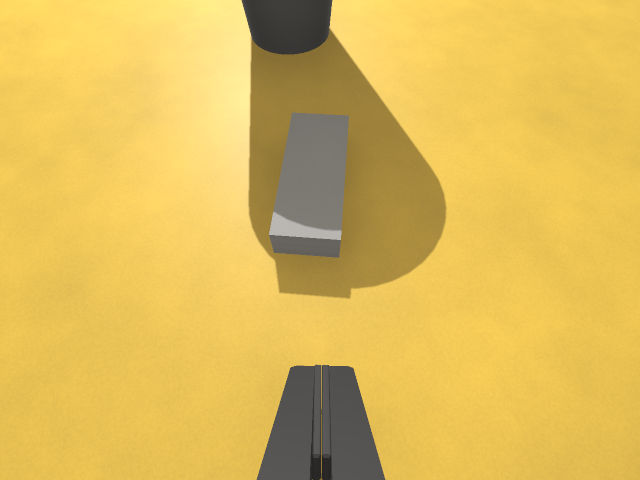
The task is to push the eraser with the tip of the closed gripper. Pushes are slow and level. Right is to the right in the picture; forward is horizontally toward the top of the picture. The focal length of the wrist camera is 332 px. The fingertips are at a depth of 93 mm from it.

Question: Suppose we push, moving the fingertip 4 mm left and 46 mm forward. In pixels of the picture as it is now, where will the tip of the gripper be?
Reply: (310, 231)

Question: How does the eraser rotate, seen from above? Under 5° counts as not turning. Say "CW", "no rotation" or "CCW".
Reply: no rotation

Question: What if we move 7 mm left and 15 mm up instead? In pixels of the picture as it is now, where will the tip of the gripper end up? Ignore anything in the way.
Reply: (294, 365)

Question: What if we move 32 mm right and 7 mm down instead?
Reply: (428, 377)
